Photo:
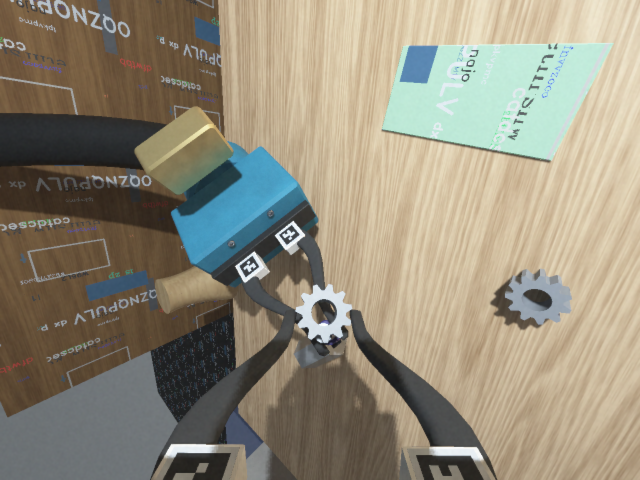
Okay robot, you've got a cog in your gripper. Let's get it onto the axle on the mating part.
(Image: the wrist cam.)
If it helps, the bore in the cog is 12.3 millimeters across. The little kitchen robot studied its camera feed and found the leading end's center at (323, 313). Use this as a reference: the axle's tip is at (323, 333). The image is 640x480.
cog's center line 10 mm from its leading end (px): (323, 312)
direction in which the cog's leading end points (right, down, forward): [-0.03, 0.32, 0.95]

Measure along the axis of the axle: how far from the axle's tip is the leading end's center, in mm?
Hard to tell when looking along the axis: roughly 0 to 11 mm. A side view would help.
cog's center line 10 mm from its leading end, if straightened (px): (320, 312)
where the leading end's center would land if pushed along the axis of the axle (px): (323, 313)

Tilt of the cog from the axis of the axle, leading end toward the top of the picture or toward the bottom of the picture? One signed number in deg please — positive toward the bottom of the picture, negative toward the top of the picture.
0

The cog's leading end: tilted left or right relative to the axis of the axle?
left

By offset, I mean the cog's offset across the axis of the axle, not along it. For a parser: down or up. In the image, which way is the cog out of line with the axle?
up

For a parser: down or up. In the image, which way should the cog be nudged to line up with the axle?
down
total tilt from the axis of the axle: 10°
